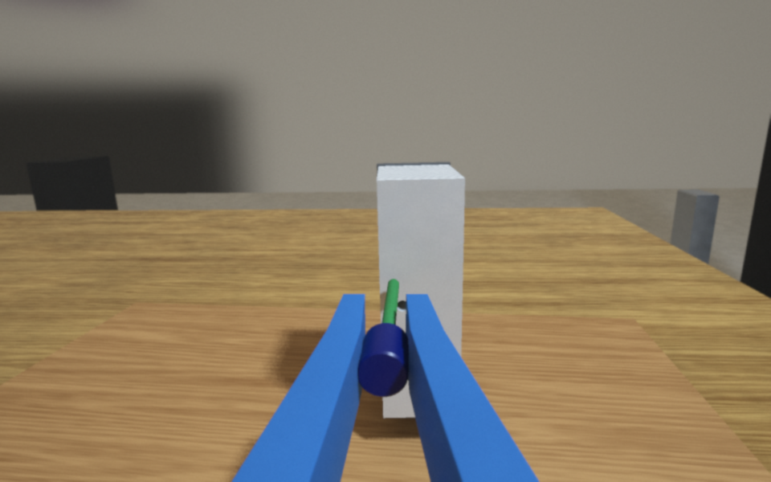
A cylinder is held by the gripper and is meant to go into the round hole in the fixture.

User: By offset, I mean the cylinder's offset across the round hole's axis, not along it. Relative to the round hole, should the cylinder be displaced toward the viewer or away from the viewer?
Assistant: Away from the viewer

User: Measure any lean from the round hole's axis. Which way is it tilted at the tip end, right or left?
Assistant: right

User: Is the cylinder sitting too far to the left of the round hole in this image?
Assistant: Yes

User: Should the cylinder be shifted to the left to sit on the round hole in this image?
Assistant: No

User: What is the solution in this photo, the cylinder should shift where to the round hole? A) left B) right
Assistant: B
